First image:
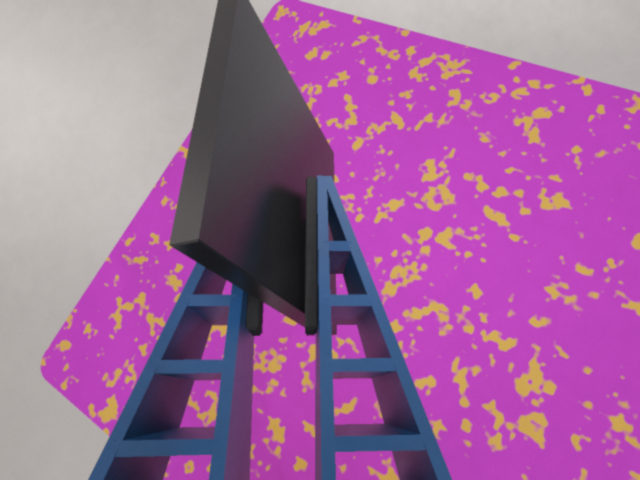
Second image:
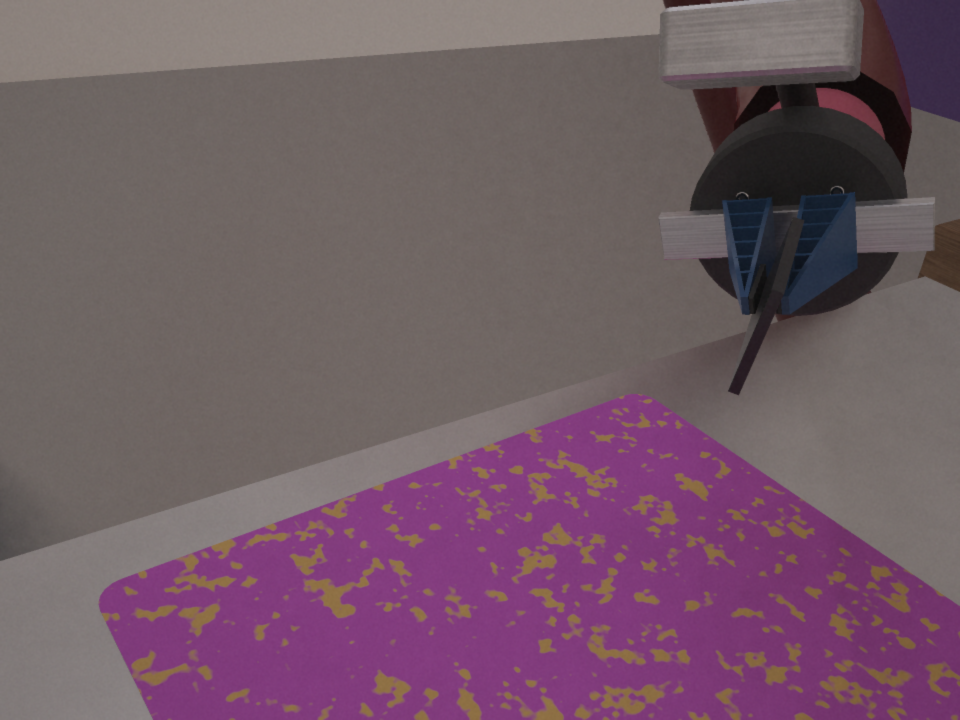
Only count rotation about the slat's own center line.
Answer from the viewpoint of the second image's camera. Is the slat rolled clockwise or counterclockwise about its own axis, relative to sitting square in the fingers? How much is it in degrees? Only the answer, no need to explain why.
Clockwise, 24 degrees
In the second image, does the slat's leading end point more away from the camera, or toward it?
Toward
